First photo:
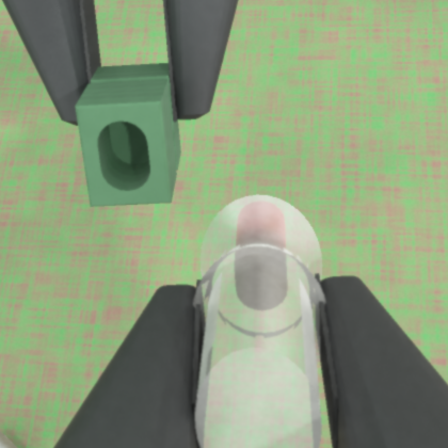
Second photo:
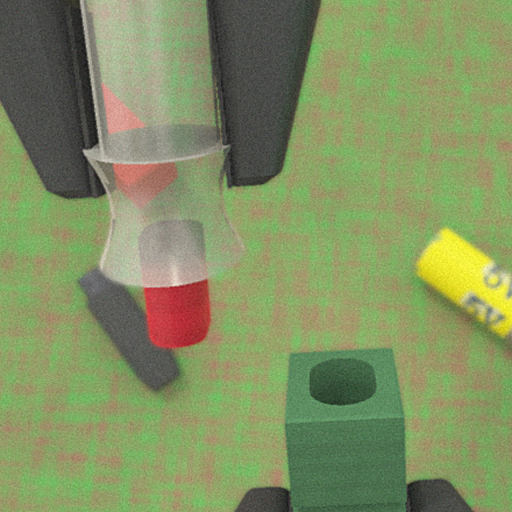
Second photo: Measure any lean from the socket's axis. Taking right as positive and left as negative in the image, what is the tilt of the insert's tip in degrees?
-2°
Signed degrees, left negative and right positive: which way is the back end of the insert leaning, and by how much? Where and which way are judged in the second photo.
+2°
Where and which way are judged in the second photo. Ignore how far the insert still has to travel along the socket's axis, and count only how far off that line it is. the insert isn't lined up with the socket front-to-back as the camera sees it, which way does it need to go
forward, toward the camera
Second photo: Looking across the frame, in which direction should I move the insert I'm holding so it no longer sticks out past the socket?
To the right.
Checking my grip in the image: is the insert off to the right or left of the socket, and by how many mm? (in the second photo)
Left, 19.7 mm
